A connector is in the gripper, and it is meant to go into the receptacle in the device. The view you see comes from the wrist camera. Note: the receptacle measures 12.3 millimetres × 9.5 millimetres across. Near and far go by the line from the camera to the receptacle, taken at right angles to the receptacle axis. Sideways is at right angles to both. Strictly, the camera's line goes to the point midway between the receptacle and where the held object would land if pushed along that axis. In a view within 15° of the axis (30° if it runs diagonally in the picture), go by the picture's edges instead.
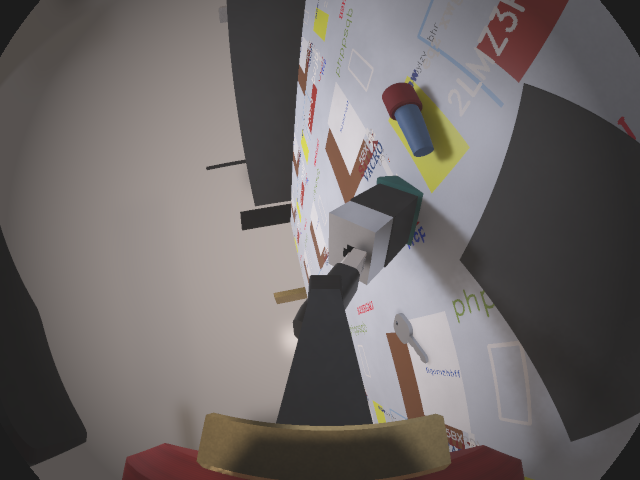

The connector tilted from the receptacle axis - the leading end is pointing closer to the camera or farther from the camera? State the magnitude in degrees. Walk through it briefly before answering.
Leading end at [358, 259]
10 mm back along its center line: [350, 271]
If it were straight, that would be at [346, 270]
The difference has a component of 2.4 px closer to the camera
At about 1.35 px/mm, that's 2.4 / 1.35 = 1.8 mm
Its rear end leans asin(1.8 / 10) = 10° that way, so its leading end points farther from the camera
=> farther, 10°
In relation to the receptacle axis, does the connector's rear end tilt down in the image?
yes
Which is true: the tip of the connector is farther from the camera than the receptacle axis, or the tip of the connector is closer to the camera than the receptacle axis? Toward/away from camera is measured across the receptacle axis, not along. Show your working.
Leading end at [358, 259], receptacle at [352, 256]
Gap along the axis ≈ 2.1 mm
Pushed straight in, it lands at [361, 257]
Its miss has a component of 6.4 px closer to the camera
Scale that way ≈ 1.33 px/mm
Offset = 6.4 / 1.33 = 4.8 mm
=> closer
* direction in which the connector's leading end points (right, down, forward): [0.49, -0.46, 0.74]
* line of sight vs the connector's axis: 39°
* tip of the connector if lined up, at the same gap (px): [349, 258]
